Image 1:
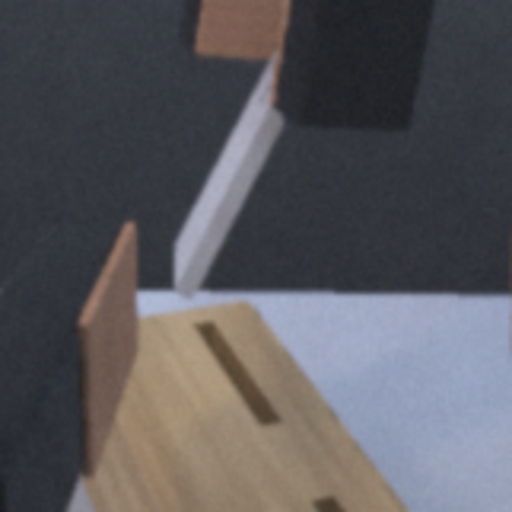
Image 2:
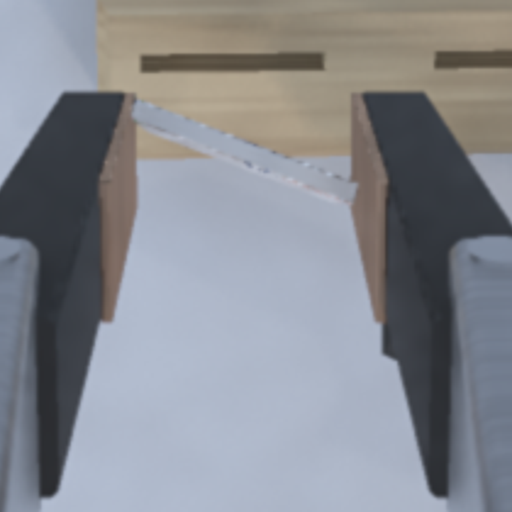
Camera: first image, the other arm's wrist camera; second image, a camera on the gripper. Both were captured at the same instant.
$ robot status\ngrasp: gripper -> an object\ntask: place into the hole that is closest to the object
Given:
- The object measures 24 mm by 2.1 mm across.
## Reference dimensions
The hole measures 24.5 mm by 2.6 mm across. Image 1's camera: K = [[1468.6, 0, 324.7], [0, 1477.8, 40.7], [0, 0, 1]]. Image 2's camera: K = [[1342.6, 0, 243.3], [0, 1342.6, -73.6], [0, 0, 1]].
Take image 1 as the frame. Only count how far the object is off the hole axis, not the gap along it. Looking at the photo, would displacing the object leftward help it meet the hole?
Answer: No
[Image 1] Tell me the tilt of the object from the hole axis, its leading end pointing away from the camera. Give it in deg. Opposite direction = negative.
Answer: -14.6
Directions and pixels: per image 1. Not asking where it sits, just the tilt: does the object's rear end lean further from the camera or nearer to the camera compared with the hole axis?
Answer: further
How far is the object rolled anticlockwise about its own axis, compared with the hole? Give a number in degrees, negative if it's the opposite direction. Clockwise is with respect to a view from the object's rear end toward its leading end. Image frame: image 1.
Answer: -20.8
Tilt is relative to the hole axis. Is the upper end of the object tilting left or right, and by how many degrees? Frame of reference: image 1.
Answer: Right, 26.3 degrees
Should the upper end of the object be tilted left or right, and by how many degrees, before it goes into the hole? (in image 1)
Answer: Left, 26.3 degrees
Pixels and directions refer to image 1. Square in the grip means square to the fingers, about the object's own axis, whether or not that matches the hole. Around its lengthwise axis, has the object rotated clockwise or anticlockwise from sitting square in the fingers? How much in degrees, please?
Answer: 20.8° clockwise
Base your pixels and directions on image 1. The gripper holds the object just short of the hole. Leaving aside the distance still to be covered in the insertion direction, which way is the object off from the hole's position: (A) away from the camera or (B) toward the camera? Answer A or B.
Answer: B
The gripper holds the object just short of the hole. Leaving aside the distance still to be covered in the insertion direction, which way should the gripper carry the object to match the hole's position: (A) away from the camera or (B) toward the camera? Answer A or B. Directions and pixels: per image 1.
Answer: A
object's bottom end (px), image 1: [182, 271]
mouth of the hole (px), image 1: [235, 370]
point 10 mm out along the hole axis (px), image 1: [237, 293]
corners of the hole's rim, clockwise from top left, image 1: [192, 323], [212, 320], [282, 422], [260, 426]
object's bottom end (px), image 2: [243, 159]
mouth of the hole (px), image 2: [233, 62]
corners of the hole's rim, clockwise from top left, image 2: [140, 54], [326, 52], [325, 70], [140, 72]
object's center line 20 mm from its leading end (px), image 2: [243, 154]
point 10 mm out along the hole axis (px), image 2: [238, 95]
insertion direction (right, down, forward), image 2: [-0.07, -0.31, 0.95]
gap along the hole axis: 0.0140 m
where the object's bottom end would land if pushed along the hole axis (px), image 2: [236, 109]
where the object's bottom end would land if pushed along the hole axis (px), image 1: [181, 381]
